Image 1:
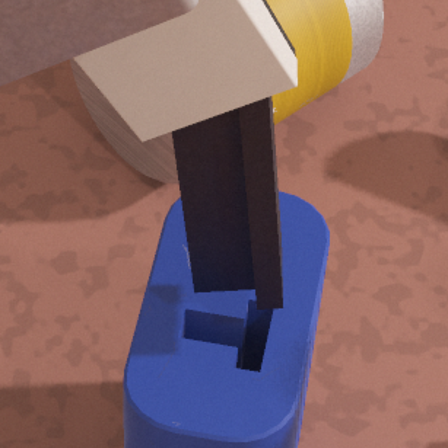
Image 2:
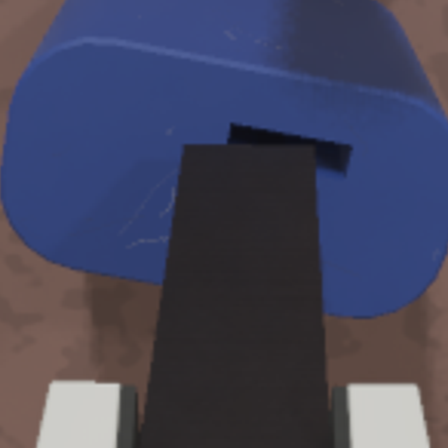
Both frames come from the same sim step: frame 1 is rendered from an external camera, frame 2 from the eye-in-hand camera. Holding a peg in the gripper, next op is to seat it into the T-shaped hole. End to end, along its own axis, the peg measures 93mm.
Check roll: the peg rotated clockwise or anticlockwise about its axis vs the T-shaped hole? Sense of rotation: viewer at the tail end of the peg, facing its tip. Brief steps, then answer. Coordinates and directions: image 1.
Across its tip, its midline runs from (194, 278) to (282, 274)
Matched to the T-shaped hole, that would run from (195, 272) to (282, 280)
So it's rolled about 10° anticlockwise
Final answer: anticlockwise
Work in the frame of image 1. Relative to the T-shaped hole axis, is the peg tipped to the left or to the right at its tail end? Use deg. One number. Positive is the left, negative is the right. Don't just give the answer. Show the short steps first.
Tip at (238, 276)
30 mm back along its center line: (224, 140)
If it were straight, that would be at (249, 143)
The difference has a component of 25.3 px to the left
At about 6.99 px/mm, that's 25.3 / 6.99 = 3.6 mm
Its tail end leans asin(3.6 / 30) = 7° that way, so its tip points to the right
Final answer: 7
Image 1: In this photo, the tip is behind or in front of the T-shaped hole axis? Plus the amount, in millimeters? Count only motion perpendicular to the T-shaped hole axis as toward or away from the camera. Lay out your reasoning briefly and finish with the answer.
Image 1: tip at (238, 276), T-shaped hole at (224, 330)
Image 2: tip at (248, 203), T-shaped hole at (279, 192)
Let g be the gap along the axis, d the offset away from image 1's camera, and s the offset to the right in image 1
s ≈ 1.6 mm
In image 1 it looks 8.7 mm out along the axis: 0.61 g + 0.8 d = 8.7
In image 2 it looks -3.5 mm across the axis (right is positive): -0.99 d + 0.16 s = -3.5
Solving: g = 9.3 mm, d = 3.8 mm
Final answer: behind, 3.8 mm
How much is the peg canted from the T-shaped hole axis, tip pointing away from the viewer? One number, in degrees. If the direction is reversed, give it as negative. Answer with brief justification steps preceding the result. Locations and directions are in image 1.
If it were straight, the peg would be seen about 39° from end-on
It's seen about 41° from end-on
Its tail end leans 41 - 39 = 2° away from the viewer, so its tip points toward the viewer
Final answer: -2
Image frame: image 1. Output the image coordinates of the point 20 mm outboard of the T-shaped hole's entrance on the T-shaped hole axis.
(230, 250)
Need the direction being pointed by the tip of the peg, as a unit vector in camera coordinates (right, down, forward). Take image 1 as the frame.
[0.12, 0.54, 0.84]
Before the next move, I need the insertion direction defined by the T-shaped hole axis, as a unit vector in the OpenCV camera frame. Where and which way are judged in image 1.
[0.00, 0.52, 0.86]
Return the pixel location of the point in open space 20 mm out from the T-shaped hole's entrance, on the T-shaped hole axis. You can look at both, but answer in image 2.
(285, 255)
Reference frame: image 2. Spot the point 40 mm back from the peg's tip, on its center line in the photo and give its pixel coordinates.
(239, 413)
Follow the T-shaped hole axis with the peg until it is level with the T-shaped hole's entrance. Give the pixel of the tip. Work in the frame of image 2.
(247, 177)
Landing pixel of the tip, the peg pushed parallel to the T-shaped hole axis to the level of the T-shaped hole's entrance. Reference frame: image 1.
(235, 312)
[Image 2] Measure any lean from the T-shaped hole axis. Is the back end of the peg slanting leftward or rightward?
It slants leftward.
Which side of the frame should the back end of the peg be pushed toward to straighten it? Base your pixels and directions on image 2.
Right
